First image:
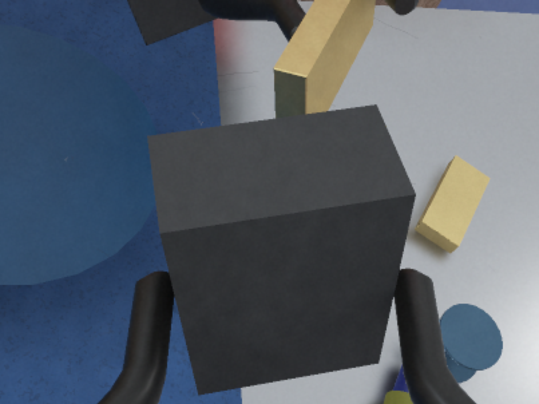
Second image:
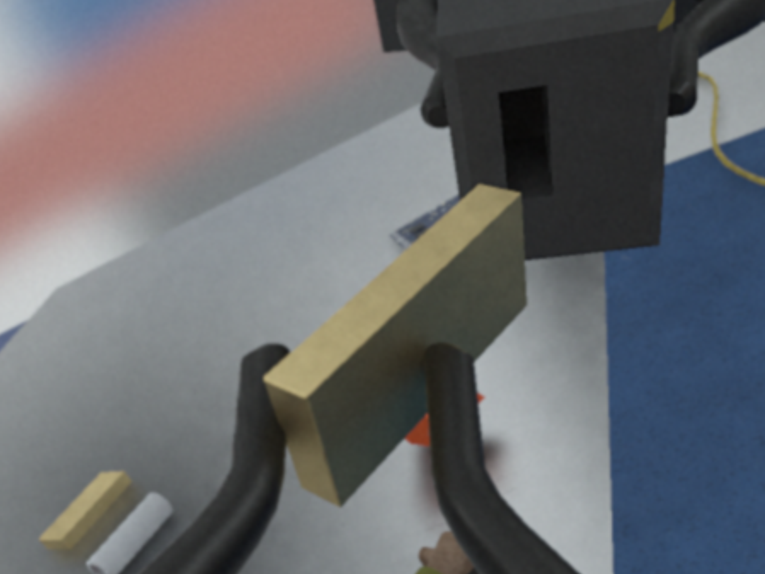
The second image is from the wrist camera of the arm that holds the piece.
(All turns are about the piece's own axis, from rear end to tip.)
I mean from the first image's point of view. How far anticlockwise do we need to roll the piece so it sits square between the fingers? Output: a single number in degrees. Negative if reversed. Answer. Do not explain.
13
